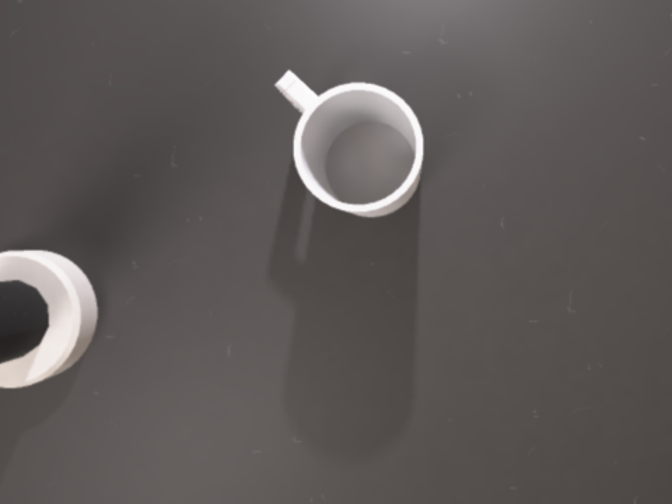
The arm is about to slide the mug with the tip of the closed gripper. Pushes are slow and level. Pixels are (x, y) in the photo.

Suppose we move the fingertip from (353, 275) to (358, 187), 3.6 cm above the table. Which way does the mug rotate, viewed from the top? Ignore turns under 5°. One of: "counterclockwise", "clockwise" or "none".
none
